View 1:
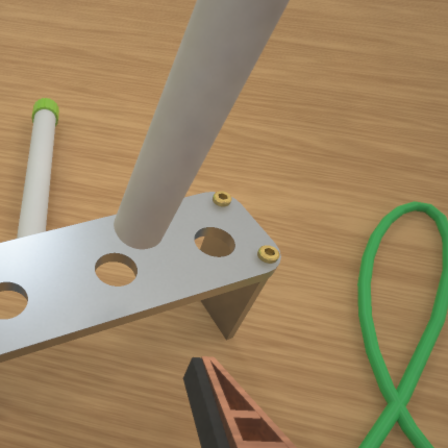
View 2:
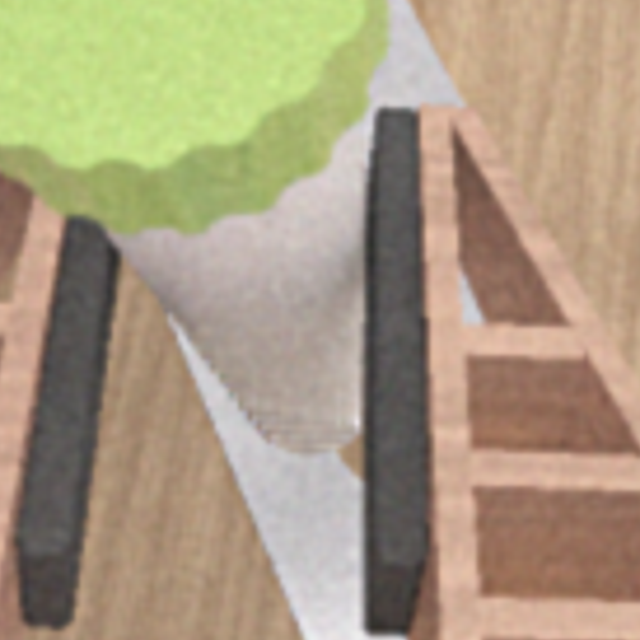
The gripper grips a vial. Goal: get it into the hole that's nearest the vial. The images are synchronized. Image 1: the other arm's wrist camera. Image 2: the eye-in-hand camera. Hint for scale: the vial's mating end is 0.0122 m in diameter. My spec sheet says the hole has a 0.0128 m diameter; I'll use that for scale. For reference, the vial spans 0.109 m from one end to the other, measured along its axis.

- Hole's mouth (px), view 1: [116, 269]
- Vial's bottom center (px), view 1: [137, 231]
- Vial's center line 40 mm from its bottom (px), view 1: [206, 79]
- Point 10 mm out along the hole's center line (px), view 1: [119, 246]
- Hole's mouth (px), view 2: [396, 423]
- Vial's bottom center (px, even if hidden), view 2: [311, 379]
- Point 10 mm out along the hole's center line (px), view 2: [400, 394]
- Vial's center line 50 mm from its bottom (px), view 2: [270, 272]
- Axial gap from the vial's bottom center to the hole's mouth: 25 mm
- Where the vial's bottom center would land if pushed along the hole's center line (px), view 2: [312, 455]
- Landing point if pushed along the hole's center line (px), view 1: [125, 292]
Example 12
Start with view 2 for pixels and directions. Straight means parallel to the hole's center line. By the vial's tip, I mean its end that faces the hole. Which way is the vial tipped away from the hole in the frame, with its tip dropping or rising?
rising
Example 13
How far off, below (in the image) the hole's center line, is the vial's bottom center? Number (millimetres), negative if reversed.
3
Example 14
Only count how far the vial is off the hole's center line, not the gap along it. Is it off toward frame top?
No
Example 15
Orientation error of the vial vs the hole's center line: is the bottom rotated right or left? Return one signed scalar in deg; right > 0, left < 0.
2
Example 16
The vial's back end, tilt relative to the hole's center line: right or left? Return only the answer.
Left
